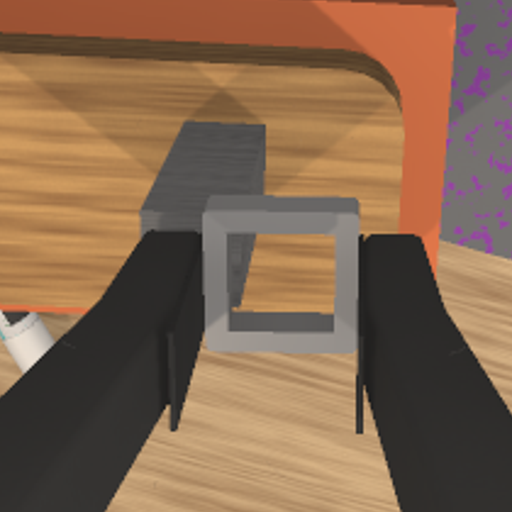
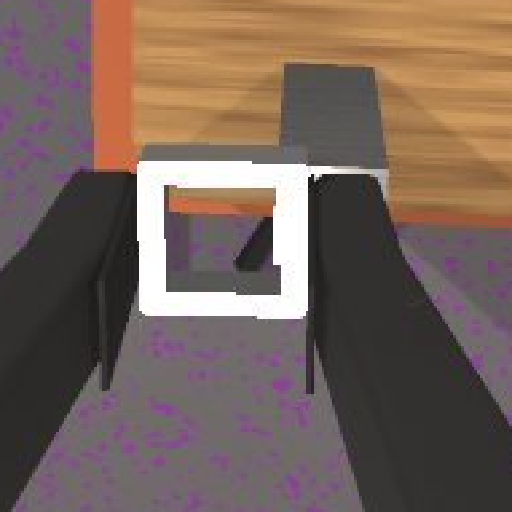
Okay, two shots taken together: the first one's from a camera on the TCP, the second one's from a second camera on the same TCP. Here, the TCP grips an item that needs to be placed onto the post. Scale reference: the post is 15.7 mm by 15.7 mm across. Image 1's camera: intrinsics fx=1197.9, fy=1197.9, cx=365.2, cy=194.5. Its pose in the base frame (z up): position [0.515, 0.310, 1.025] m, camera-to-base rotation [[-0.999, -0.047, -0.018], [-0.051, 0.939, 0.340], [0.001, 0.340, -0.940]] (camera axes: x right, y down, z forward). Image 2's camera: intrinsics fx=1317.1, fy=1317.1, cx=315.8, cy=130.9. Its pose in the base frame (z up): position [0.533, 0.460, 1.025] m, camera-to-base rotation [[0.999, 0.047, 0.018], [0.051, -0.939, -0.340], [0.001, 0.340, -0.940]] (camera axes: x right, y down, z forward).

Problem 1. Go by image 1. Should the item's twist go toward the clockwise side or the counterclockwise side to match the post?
clockwise
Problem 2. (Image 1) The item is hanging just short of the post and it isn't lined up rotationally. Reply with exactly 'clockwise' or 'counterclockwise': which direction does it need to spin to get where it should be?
clockwise
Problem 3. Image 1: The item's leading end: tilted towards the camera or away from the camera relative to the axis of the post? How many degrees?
0°
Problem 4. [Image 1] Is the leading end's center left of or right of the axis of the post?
right
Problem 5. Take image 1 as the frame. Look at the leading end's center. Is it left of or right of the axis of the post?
right
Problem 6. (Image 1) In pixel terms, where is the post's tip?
(190, 260)
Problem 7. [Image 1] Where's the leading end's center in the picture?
(284, 264)
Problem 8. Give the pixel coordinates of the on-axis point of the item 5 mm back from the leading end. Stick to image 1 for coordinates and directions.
(281, 278)
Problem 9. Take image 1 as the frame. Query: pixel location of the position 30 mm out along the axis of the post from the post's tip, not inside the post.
(159, 348)
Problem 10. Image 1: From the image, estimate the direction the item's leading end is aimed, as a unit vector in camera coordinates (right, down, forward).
[0.00, -0.34, 0.94]
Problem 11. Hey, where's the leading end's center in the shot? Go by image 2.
(226, 219)
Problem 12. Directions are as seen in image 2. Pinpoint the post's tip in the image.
(330, 218)
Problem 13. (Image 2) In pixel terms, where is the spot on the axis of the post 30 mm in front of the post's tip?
(332, 317)
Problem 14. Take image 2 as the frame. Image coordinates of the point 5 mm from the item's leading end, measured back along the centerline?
(224, 234)
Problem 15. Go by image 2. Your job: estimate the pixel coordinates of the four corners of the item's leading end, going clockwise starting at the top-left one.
(143, 142), (309, 145), (306, 294), (146, 291)
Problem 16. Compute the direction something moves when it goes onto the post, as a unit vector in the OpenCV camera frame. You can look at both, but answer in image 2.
[0.00, -0.34, 0.94]
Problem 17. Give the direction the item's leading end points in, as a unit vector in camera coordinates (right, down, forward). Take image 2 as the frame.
[0.00, -0.34, 0.94]
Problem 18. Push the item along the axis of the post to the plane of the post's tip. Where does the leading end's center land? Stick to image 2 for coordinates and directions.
(227, 216)
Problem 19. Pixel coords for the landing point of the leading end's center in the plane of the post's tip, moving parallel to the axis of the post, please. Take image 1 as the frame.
(284, 261)
